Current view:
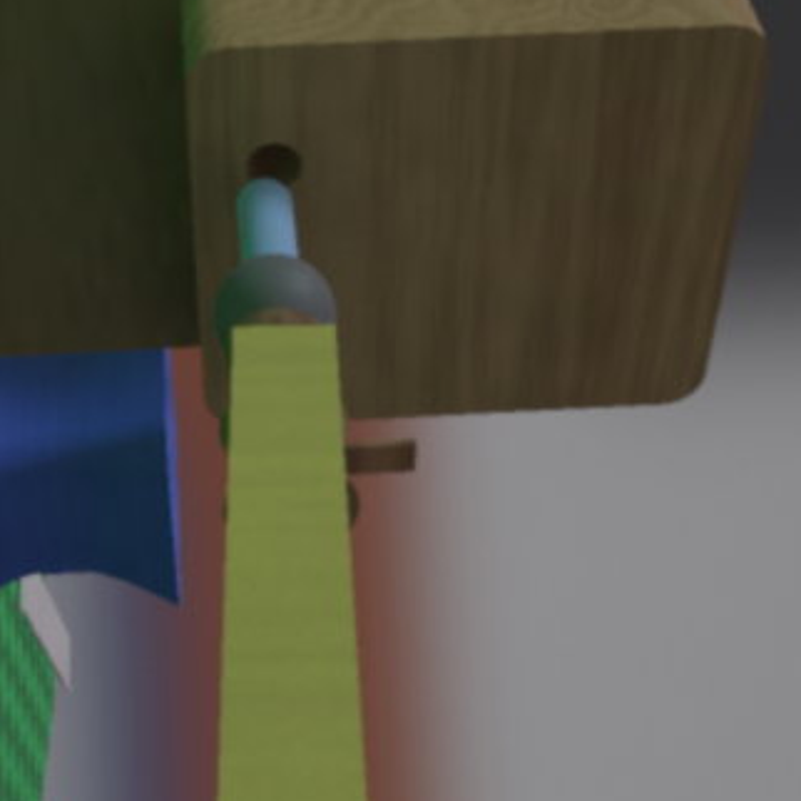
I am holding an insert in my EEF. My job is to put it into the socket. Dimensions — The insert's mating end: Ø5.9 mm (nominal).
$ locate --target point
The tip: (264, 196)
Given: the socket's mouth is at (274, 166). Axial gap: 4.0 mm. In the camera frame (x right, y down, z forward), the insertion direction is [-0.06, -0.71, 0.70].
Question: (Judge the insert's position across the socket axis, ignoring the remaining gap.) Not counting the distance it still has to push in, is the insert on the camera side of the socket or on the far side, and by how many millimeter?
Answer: On the far side, 0.9 mm.
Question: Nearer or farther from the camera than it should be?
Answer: farther
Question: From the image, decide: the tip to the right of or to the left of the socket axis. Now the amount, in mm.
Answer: 1.4 mm left
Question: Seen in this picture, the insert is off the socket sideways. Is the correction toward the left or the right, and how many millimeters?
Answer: Toward the right, 1.4 mm
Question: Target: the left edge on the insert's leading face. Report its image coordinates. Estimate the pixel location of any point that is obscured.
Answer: (242, 198)
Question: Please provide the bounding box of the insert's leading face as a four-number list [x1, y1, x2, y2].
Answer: [242, 178, 285, 213]
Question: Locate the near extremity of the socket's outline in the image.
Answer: (272, 143)
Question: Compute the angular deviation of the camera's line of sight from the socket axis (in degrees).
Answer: 35
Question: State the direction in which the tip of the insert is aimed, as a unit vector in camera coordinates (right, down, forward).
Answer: [-0.06, -0.71, 0.70]
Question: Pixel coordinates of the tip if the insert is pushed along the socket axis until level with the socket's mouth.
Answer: (262, 174)
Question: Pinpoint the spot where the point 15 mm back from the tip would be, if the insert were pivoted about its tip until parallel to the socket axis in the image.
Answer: (271, 283)
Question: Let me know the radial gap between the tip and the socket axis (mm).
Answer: 1.7
